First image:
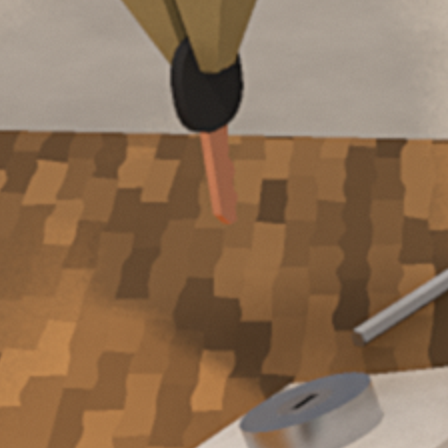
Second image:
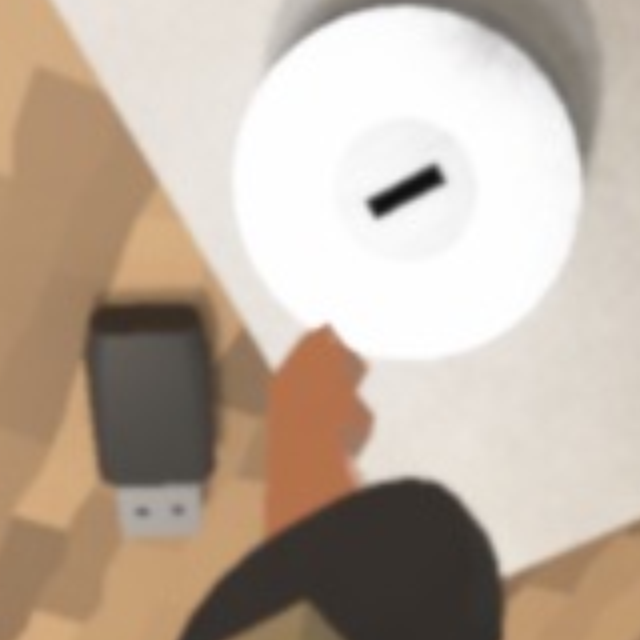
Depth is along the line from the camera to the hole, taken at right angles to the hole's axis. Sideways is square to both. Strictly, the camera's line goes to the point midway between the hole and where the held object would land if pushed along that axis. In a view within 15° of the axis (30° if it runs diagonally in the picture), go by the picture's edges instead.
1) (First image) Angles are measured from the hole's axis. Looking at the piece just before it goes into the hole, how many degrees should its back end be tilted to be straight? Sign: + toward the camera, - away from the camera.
-10°
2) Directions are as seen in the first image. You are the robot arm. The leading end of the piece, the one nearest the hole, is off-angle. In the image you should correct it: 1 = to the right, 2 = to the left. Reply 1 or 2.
1
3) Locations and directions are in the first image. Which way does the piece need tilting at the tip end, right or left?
Right
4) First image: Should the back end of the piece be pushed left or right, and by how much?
Left, 11°
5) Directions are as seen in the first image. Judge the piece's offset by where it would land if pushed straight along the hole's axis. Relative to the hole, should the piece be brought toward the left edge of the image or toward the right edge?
It should be brought toward the right edge.
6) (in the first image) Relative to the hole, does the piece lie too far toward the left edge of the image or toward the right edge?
It lies too far toward the left edge.
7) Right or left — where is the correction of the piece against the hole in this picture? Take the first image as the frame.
Right
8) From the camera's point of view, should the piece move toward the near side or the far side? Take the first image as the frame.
Toward the near side.
